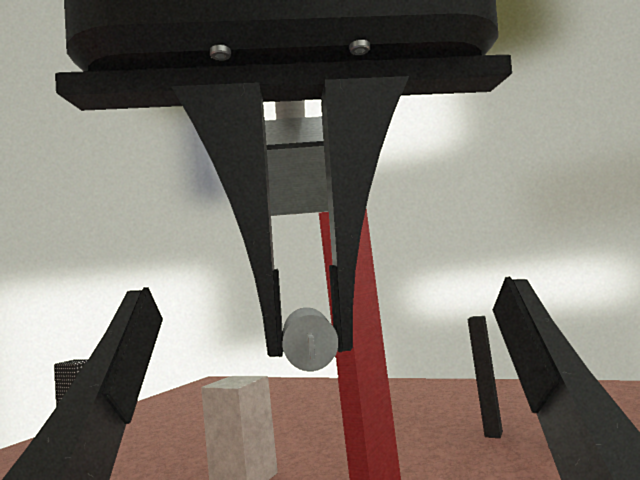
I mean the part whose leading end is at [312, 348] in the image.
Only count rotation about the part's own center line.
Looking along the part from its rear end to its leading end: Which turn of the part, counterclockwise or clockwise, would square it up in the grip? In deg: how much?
Counterclockwise, 2°
